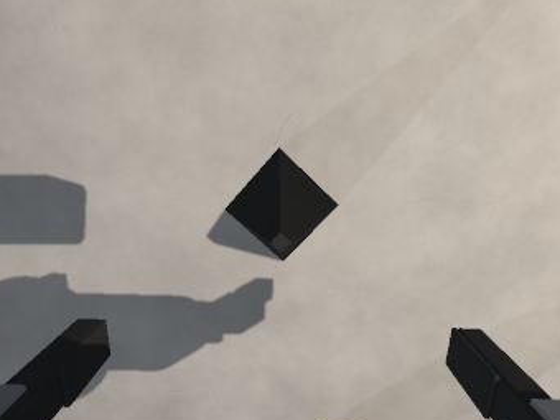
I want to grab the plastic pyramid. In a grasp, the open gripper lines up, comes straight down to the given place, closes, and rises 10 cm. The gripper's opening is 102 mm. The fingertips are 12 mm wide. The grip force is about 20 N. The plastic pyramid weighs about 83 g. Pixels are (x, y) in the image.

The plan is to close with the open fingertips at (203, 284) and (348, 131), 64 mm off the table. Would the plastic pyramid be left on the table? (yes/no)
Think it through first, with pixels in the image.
Way in: clear.
The fingers overlap it by 25 mm from their tips.
Width at the pads: 18 mm
Once gripped, the pads press on it about 15° from head-on.
Weight: about 83 g
Center of mass: (281, 214), 6 mm horizontally from the middle of where it's gripped
The pads can hold that.
Answer: no
